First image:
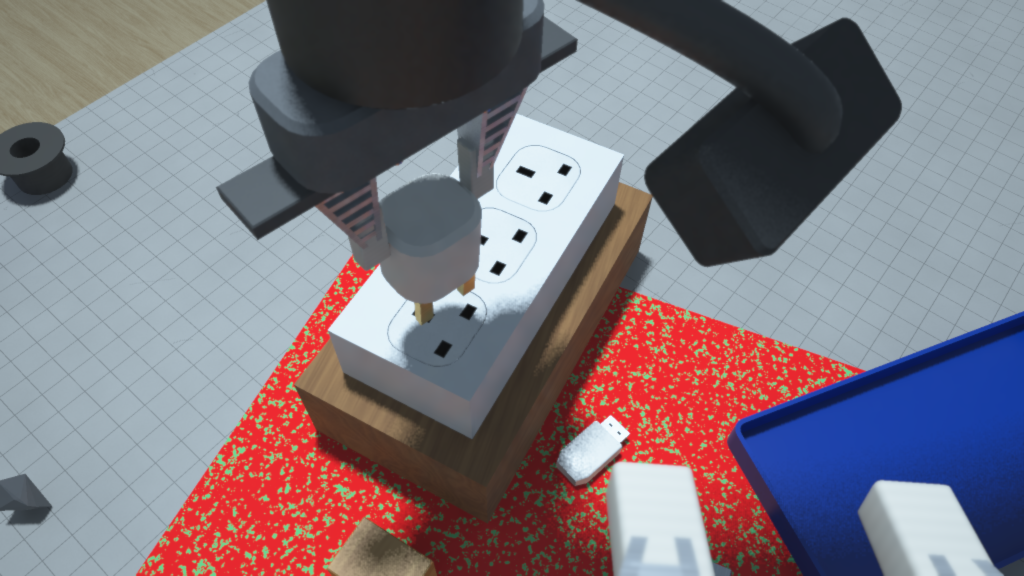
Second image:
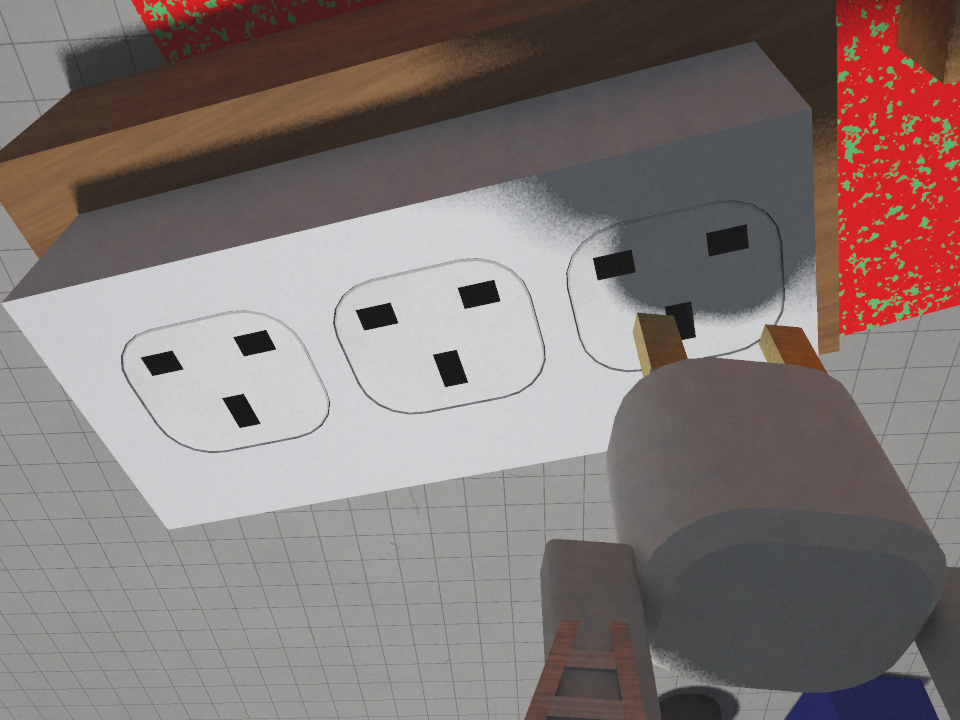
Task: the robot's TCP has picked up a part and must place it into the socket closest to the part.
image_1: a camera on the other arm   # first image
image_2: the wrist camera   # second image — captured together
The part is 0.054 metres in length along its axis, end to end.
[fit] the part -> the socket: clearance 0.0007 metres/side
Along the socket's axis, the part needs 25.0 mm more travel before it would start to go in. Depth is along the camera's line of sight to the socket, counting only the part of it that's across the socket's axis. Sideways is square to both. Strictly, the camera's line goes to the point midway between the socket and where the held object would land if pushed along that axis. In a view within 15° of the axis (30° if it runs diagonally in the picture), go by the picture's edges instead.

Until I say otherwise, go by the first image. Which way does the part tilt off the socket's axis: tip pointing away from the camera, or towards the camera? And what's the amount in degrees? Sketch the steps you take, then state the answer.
If it were straight, the part would be seen about 35° from end-on
It's seen about 32° from end-on
Its rear end leans 35 - 32 = 3° towards the camera, so its tip points away from the camera
Answer: away, 3°

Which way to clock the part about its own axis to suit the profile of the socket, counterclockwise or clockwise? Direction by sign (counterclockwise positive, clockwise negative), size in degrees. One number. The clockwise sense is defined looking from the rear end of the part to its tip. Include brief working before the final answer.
Across its tip, its midline runs from [404, 307] to [457, 271]
Matched to the socket, that would run from [413, 314] to [448, 265]
So it's rolled about 20° clockwise
Answer: 20

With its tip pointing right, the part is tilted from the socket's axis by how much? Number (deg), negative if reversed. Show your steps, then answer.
Tip at [431, 289]
50 mm back along its center line: [428, 215]
If it were straight, that would be at [421, 211]
The difference has a component of 6.5 px right
At about 2.76 px/mm, that's 6.5 / 2.76 = 2.4 mm
Its rear end leans asin(2.4 / 50) = 3° that way, so its tip points left
Answer: -3

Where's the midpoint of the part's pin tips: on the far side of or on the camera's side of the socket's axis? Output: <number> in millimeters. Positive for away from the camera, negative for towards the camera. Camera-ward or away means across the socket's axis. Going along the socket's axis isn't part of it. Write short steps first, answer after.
The first image: tip at [431, 289], socket at [437, 321]
The second image: tip at [702, 373], socket at [676, 292]
Let g be the gap along the axis, d the offset away from the first image's camera, and s the offset to the right in the first image
s ≈ -0.9 mm
In the first image it looks 13.7 mm out along the axis: 0.53 g + 0.85 d = 13.7
In the second image it looks 0.1 mm across the axis (right is positive): -0.87 d - 0.5 s = 0.1
Solving: g = 25.2 mm, d = 0.4 mm
Answer: 0.4
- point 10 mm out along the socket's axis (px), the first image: [436, 309]
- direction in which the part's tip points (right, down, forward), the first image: [-0.07, 0.54, 0.84]
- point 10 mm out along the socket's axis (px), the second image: [685, 321]
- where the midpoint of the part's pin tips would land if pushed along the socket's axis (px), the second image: [677, 296]
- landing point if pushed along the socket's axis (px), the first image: [435, 320]
